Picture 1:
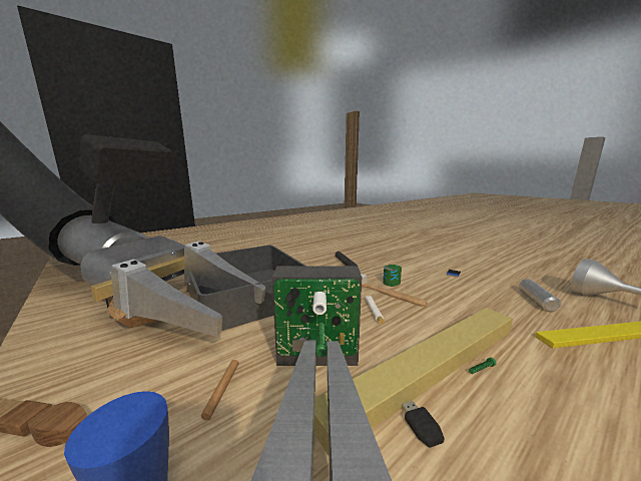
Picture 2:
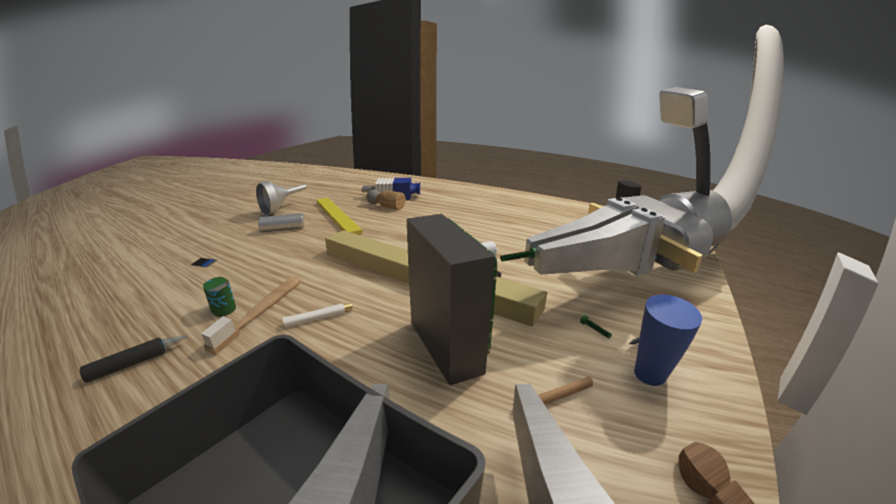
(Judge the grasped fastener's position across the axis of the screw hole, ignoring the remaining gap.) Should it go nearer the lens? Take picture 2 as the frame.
Yes
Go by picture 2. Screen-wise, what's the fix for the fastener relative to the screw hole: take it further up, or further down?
Take it further up on the screen.
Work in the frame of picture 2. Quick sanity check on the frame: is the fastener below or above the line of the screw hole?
Below
